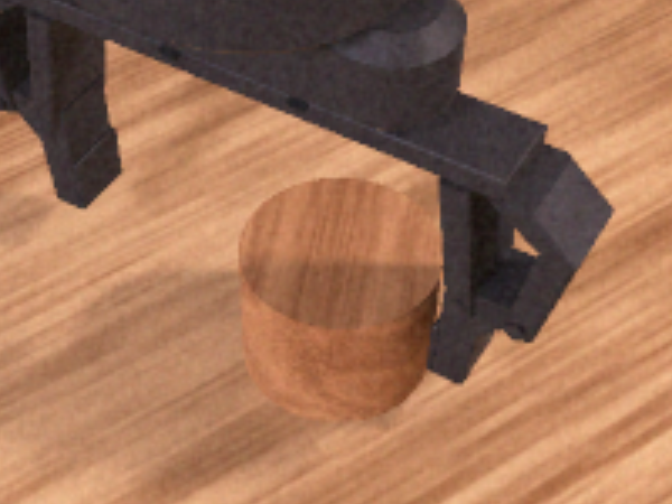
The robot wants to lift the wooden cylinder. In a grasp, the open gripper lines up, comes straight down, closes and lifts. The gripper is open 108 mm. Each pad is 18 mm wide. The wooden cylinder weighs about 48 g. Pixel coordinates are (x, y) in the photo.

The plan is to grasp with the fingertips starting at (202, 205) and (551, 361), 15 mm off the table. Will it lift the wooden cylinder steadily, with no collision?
Yes.
